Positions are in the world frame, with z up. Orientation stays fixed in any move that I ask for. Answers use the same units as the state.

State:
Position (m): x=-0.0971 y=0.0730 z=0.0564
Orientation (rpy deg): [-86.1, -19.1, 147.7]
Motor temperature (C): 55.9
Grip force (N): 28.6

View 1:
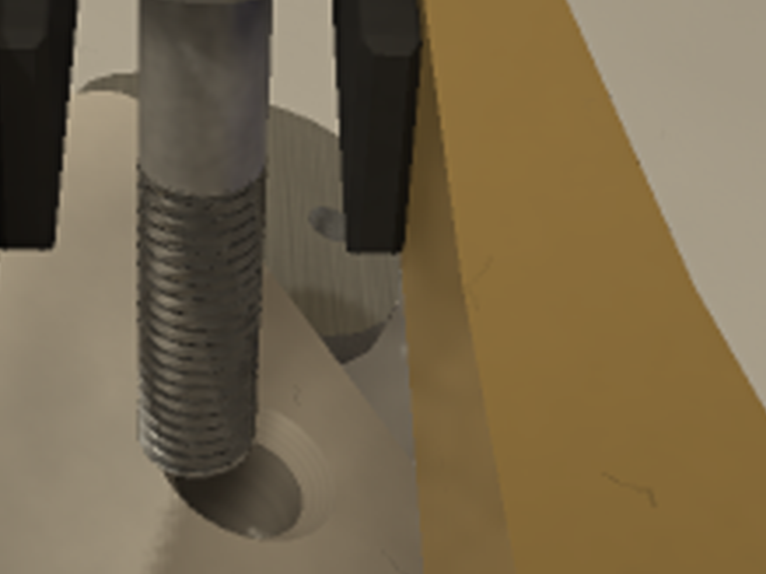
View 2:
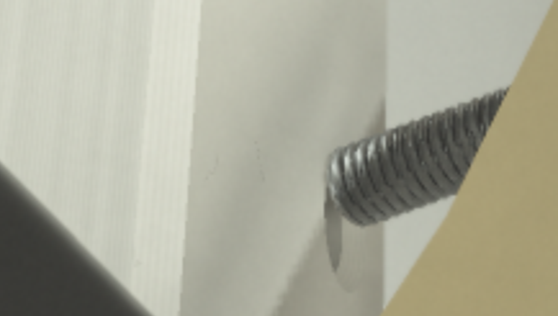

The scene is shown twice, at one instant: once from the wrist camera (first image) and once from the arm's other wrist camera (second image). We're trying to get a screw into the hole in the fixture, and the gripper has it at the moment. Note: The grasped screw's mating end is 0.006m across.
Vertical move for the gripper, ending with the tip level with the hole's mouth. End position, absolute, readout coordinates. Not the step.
x=-0.0971 y=0.0730 z=0.0553
